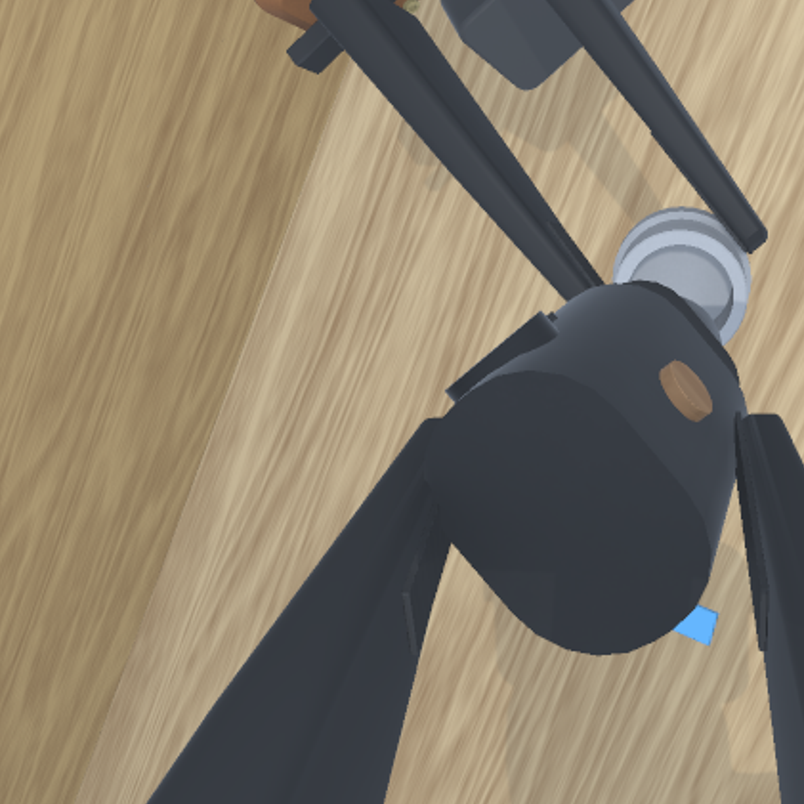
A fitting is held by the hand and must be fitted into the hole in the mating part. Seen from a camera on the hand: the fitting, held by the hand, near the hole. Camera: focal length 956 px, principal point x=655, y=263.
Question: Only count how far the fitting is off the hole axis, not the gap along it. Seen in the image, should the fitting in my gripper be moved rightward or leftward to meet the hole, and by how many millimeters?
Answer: Rightward, 1 mm
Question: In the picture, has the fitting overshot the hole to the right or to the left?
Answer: It has overshot to the left.
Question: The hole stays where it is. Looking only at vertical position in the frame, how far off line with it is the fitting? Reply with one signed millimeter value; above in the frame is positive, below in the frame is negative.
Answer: -1 mm
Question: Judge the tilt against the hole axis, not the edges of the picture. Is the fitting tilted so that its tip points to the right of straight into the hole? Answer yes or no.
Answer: yes
